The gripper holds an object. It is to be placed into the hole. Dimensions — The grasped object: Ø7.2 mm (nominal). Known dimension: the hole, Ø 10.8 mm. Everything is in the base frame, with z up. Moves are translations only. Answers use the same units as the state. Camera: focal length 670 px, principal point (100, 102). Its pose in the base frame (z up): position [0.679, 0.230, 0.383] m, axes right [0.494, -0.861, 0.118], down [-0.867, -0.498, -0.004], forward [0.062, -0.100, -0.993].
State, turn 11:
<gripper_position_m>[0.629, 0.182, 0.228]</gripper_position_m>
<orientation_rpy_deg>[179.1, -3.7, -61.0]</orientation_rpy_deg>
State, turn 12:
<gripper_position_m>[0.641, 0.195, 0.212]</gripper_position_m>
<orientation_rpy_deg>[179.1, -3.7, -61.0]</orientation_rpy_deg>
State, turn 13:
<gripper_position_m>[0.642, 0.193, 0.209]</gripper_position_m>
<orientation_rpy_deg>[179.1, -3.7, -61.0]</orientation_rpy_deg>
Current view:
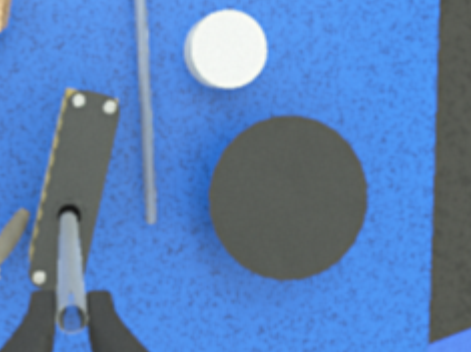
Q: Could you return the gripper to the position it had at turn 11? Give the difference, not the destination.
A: [-0.013, -0.011, 0.019]

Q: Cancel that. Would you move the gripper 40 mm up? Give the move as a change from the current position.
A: [0.000, 0.000, 0.040]

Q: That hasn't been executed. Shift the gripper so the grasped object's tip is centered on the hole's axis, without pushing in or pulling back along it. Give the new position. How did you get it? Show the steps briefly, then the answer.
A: Now at [0.642, 0.193, 0.209]
Move by [0.001, 0.000, 0.000]
x: 0.642 + 0.001 = 0.643
y: 0.193 + 0.000 = 0.193
z: 0.209 + 0.000 = 0.209
=> [0.643, 0.193, 0.209]
